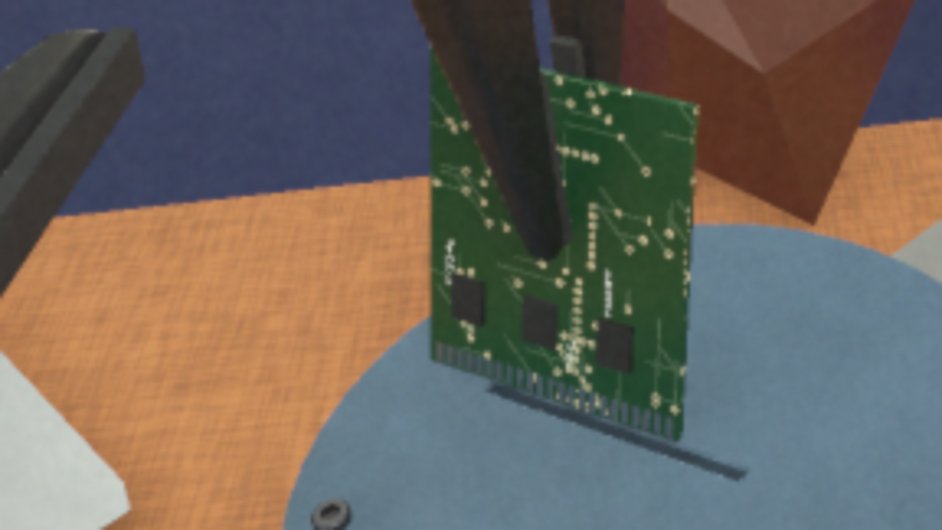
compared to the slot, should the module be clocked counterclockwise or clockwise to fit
clockwise
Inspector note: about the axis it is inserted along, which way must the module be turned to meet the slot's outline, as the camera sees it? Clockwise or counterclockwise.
clockwise
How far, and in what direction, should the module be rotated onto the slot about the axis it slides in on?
2 degrees clockwise
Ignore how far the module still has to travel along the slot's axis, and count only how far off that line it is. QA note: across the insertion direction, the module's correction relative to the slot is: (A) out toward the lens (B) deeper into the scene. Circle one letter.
A
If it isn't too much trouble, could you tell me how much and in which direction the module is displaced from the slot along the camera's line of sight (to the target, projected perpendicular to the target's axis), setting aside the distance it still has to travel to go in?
7.0 mm away from the camera
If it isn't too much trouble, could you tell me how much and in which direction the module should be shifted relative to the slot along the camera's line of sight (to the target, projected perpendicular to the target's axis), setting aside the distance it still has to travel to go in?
7.0 mm toward the camera
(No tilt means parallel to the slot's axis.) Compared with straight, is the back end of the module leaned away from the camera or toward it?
Away from the camera
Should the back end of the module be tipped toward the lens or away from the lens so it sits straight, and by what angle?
Toward the lens, 11°
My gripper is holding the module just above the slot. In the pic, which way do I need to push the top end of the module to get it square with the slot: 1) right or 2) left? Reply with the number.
2
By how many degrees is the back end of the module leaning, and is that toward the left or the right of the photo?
10°, toward the right.
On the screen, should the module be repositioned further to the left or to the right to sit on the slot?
It should be repositioned further to the right.
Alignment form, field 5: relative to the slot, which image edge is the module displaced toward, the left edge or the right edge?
Left edge
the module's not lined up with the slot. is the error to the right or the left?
to the left
